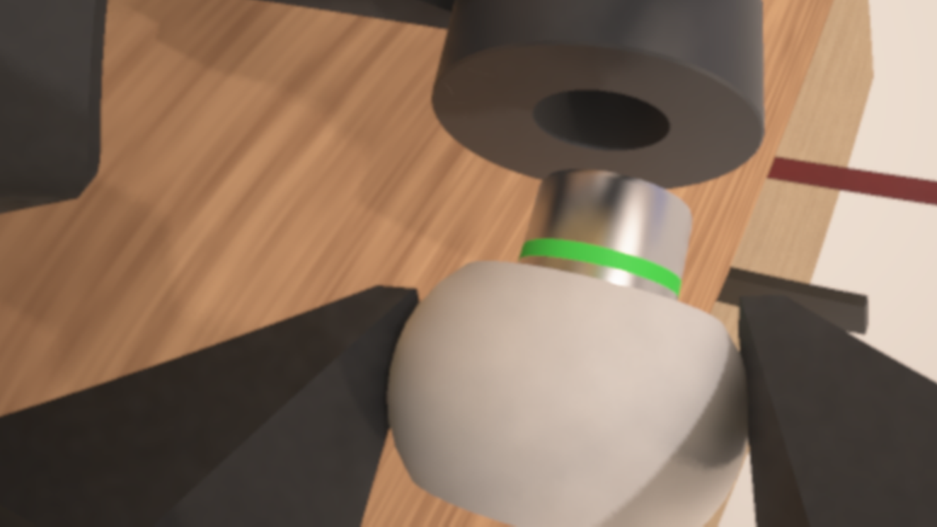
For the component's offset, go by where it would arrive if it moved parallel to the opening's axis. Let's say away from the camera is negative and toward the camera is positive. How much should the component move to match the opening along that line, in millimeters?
-8.8 mm
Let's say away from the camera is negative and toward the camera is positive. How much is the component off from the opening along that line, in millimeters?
+8.8 mm
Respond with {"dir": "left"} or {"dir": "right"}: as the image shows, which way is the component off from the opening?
{"dir": "right"}
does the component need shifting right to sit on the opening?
no
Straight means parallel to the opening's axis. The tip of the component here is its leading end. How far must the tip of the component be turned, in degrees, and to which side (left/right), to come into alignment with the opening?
8 degrees, left
